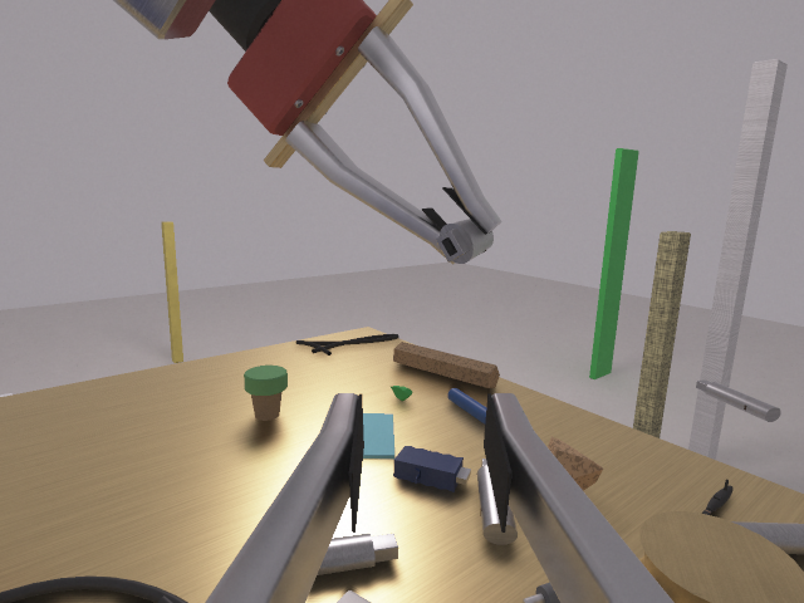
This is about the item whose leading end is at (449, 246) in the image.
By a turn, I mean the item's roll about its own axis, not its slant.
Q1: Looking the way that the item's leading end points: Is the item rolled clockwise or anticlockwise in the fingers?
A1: anticlockwise

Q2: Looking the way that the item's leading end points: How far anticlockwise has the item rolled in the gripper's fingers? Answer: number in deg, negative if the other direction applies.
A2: 13
